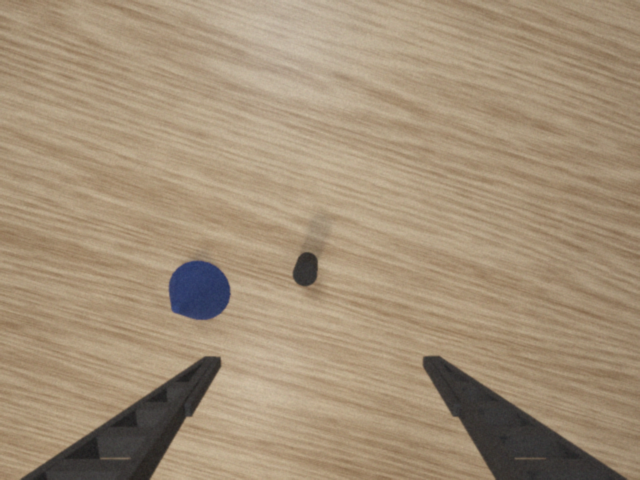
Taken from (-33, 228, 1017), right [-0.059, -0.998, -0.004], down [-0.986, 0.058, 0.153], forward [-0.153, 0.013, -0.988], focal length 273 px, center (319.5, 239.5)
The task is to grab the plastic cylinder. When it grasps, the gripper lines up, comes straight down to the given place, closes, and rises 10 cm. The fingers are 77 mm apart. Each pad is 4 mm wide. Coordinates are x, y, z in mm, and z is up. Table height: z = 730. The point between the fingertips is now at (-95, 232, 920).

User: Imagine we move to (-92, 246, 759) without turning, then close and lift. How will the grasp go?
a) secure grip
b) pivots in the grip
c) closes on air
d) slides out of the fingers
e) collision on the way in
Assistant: d

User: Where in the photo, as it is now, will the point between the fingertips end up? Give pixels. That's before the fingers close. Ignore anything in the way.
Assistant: (306, 260)

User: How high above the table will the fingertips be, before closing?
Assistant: 29 mm

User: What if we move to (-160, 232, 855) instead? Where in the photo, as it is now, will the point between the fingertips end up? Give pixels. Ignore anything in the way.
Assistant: (327, 393)

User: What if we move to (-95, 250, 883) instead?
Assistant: (286, 320)

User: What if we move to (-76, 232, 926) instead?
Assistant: (318, 320)

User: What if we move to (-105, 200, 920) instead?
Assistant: (405, 379)
